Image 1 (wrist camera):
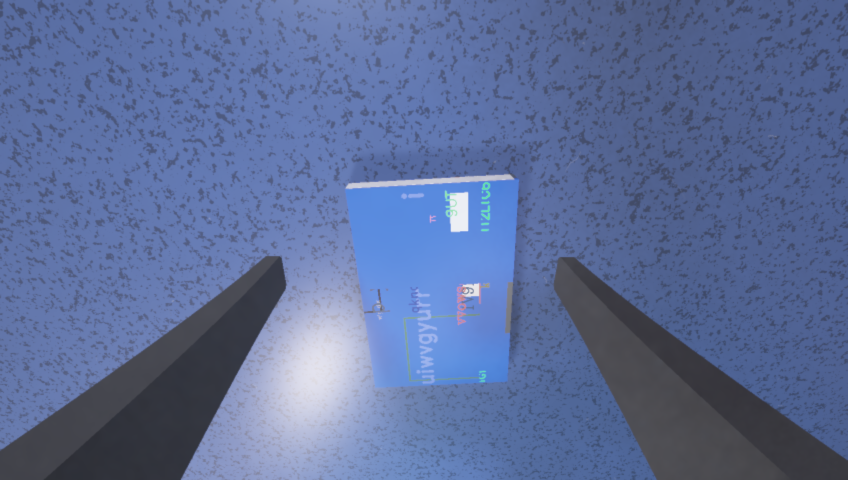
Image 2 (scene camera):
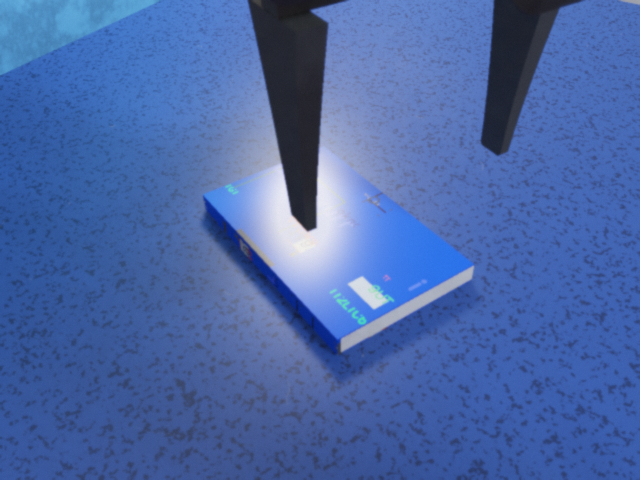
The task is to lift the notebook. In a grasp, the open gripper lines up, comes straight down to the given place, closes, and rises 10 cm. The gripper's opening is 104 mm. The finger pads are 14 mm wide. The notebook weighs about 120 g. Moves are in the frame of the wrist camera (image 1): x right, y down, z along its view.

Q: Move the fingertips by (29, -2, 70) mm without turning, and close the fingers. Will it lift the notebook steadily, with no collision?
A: No

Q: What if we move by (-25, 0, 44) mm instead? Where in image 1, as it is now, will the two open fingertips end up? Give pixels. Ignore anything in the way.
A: (270, 263) and (475, 263)

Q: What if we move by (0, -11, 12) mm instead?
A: (296, 241) and (545, 241)
